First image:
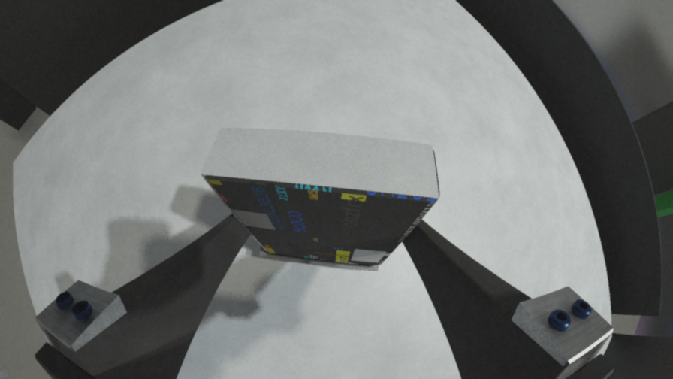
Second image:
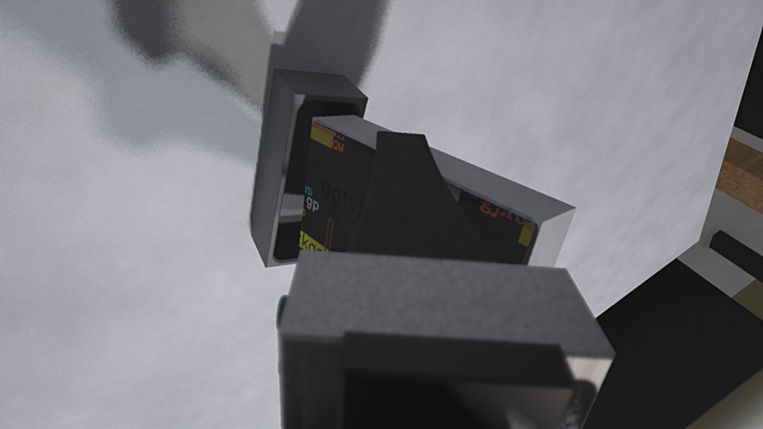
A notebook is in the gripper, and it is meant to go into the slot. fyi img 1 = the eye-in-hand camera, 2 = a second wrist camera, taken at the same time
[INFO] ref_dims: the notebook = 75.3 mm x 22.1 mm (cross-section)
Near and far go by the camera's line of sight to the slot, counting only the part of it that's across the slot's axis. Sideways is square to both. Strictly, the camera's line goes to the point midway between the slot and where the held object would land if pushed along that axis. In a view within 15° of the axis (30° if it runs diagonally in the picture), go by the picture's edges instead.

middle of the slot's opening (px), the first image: (322, 243)
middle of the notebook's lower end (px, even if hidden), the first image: (325, 243)
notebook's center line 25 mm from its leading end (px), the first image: (324, 230)
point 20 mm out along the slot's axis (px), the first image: (325, 242)
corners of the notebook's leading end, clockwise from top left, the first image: (272, 222), (383, 234), (381, 264), (266, 251)
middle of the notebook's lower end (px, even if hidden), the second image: (323, 206)
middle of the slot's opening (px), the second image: (313, 189)
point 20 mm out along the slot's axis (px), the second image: (331, 216)
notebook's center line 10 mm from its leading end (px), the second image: (338, 216)
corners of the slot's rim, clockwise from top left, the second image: (300, 101), (361, 104), (323, 256), (272, 262)
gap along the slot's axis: 11.8 mm
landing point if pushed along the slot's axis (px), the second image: (312, 190)
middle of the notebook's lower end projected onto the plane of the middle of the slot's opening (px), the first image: (323, 243)
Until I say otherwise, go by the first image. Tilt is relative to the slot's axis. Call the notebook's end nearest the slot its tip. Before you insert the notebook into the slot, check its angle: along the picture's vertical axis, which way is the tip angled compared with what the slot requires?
Down
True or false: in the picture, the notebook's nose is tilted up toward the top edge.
False
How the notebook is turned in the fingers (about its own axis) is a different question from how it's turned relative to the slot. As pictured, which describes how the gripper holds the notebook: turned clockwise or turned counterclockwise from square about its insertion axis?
It's held turned clockwise from square.
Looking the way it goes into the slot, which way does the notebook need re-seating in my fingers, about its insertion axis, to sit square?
Counterclockwise
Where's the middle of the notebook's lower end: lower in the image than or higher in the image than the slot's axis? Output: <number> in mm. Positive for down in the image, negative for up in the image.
0.5
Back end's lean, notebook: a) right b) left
b
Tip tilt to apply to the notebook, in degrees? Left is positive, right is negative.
+8°
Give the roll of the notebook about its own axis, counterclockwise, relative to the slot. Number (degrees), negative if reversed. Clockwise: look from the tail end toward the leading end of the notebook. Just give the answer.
-1
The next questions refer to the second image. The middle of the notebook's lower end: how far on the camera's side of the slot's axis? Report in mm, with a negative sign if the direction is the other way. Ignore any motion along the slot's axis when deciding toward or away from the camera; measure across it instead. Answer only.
-0.3
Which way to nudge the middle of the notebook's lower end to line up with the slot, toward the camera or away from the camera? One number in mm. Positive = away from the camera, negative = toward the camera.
-0.3
